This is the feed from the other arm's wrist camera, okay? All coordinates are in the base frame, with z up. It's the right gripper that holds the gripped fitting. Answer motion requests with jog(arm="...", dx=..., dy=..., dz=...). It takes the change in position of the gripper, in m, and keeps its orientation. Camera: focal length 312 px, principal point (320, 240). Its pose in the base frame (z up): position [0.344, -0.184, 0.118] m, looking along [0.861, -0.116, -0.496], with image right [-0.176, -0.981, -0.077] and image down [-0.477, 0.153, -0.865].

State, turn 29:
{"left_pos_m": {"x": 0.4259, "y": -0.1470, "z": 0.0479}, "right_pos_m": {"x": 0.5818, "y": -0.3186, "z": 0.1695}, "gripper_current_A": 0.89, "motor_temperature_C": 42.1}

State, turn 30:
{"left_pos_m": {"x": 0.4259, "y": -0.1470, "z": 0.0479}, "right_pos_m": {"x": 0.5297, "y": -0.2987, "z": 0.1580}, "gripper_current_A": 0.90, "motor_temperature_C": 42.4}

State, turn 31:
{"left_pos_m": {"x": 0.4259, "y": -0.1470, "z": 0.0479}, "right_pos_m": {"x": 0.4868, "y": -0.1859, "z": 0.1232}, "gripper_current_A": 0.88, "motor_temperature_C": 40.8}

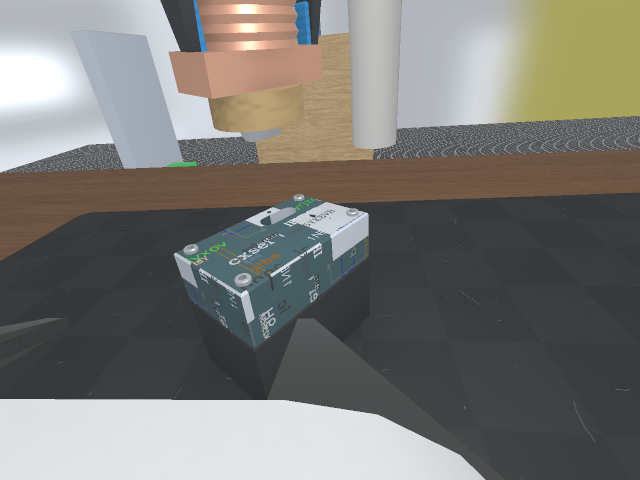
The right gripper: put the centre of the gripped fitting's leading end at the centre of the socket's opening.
jog(arm="right", dx=-0.0014, dy=-0.0015, dz=-0.0381)

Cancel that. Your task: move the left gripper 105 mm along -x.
jog(arm="left", dx=-0.1050, dy=0.0000, dz=0.0000)

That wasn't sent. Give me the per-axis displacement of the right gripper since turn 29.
{"x": -0.0950, "y": 0.1327, "z": -0.0463}

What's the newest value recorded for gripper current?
0.88 A
